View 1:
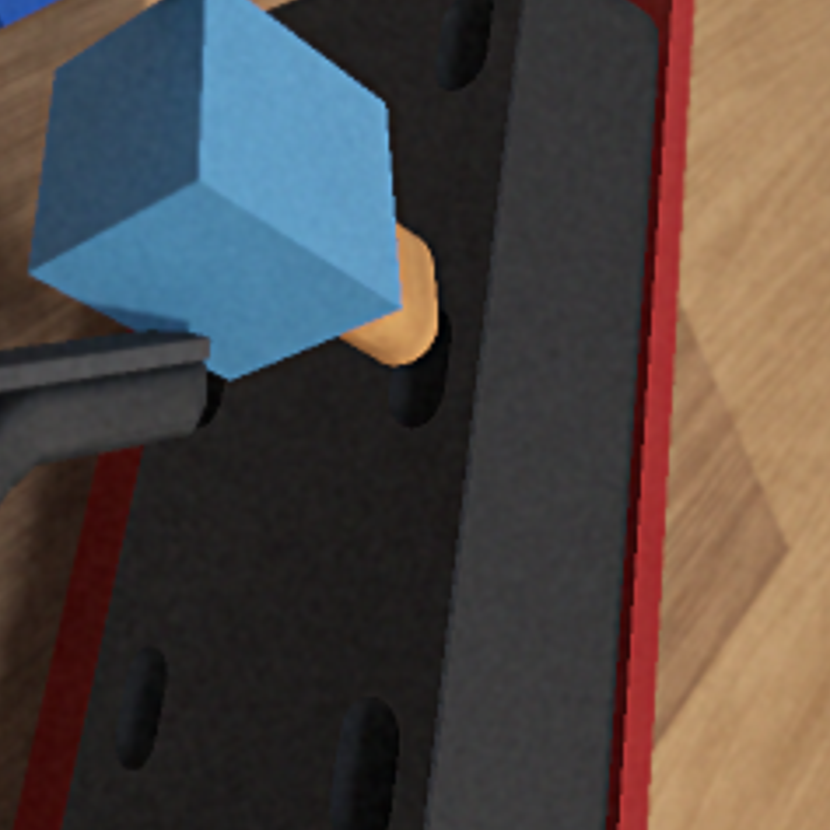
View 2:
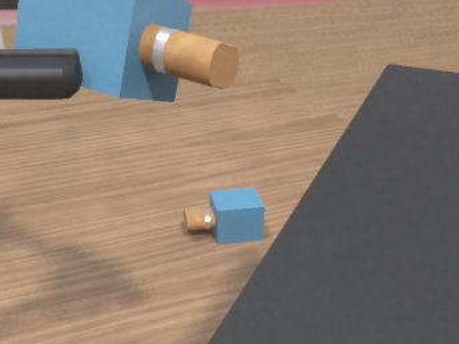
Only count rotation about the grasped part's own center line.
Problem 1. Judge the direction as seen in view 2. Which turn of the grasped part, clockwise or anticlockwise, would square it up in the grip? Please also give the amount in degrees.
anticlockwise, 30 deg
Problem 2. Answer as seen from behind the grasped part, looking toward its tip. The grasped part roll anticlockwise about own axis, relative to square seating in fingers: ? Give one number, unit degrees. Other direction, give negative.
+30
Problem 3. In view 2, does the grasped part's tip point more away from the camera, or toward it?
toward
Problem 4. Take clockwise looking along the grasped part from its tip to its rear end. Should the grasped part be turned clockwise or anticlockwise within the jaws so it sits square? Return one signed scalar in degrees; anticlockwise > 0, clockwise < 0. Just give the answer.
+30
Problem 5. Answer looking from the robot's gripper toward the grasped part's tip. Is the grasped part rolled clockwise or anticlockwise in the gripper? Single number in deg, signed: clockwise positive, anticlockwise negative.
-30
